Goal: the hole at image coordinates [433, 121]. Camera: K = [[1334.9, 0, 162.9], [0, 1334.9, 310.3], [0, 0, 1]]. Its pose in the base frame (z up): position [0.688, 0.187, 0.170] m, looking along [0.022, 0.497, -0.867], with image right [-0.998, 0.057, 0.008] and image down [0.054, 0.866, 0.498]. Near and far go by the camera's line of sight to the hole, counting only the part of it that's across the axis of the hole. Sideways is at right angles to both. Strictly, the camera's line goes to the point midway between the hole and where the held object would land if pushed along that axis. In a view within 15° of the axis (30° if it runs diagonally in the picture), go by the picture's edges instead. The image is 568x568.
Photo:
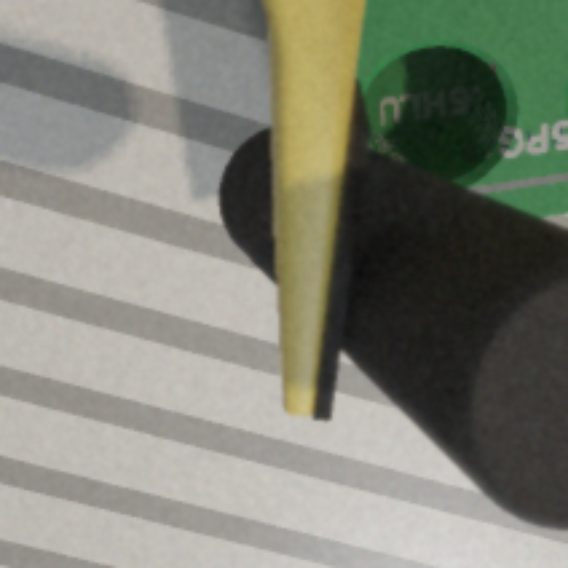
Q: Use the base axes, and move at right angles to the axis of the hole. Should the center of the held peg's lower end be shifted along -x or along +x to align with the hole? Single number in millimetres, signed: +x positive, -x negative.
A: -18.4

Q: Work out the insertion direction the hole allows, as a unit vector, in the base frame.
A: [0.00, 0.00, -1.00]
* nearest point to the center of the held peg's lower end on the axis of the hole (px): (456, 167)

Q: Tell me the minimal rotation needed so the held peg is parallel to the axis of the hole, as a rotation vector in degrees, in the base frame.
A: [-16, 8, 0]

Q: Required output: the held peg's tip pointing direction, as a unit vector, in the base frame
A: [0.14, 0.27, -0.95]
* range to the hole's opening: 16.2 cm
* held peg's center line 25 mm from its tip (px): (347, 234)
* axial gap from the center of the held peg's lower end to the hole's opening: 13.5 mm
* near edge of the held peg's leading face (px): (263, 136)
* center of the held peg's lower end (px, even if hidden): (288, 195)

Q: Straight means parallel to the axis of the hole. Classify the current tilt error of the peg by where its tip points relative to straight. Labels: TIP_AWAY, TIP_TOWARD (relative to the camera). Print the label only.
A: TIP_AWAY

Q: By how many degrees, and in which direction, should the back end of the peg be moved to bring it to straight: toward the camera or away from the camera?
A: 13°, away from the camera
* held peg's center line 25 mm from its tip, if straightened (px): (312, 307)
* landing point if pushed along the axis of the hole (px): (278, 147)

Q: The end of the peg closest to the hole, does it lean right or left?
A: It leans left.

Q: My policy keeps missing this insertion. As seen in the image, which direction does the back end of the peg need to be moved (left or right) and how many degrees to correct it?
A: Left, 12 degrees
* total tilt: 18°
